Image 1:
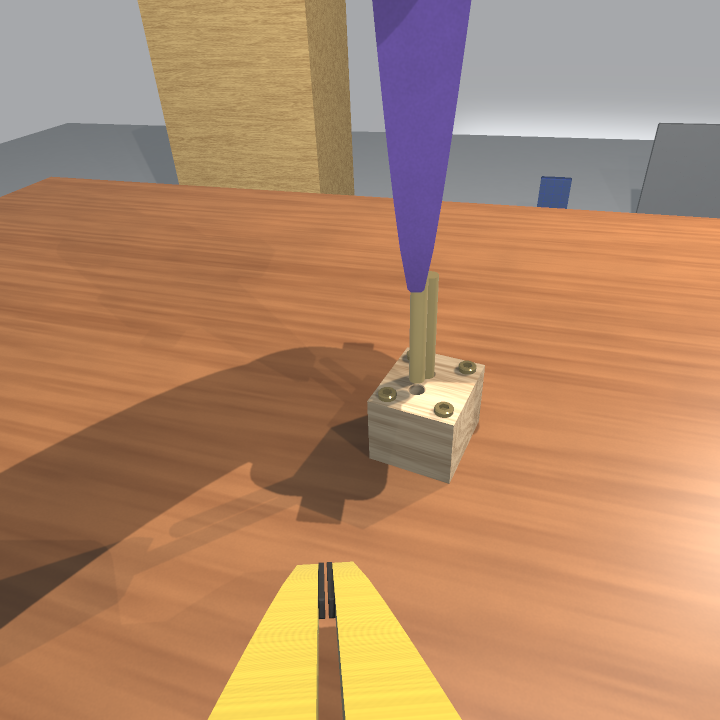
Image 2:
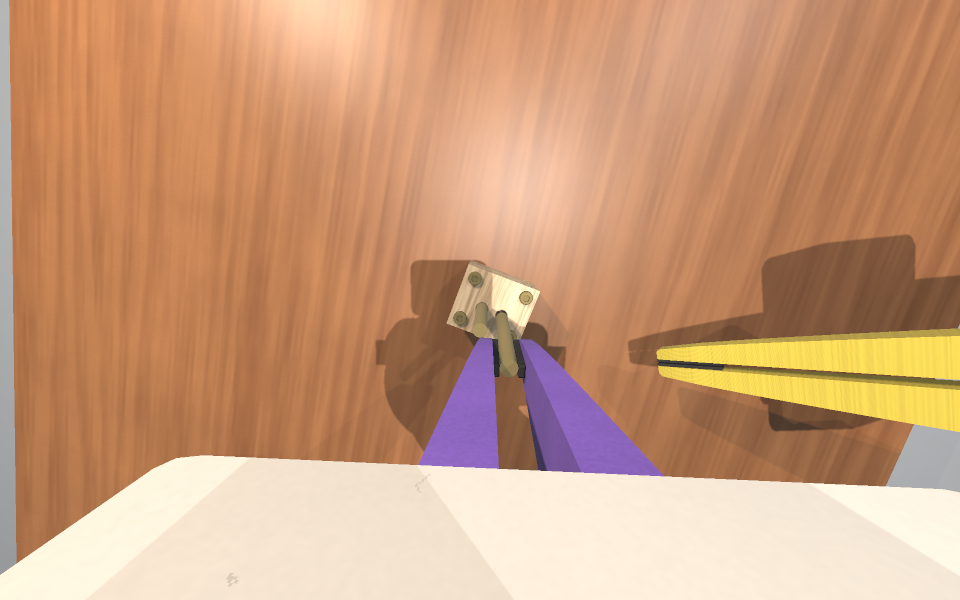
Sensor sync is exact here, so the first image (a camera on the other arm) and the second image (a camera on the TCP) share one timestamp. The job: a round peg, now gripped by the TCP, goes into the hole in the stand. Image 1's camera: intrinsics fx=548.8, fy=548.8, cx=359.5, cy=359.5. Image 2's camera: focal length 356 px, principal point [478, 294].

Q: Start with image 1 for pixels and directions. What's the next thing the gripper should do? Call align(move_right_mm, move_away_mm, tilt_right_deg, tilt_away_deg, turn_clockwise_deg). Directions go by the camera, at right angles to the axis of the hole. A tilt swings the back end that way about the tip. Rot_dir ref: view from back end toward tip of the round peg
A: align(0.0, 0.0, 0, 0, 0)
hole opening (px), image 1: [416, 389]
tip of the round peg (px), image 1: [416, 378]
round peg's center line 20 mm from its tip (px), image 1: [418, 332]
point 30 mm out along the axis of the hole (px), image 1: [418, 319]
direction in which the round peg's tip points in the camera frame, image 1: [0.04, 0.82, 0.57]
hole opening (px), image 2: [501, 316]
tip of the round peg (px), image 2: [501, 318]
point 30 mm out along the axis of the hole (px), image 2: [504, 331]
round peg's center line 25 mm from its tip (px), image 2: [503, 331]
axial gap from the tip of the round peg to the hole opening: 4.9 mm
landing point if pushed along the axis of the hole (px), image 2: [501, 316]
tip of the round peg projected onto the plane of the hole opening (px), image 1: [416, 389]
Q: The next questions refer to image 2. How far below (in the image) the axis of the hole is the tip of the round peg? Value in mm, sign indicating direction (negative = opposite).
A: 0.0
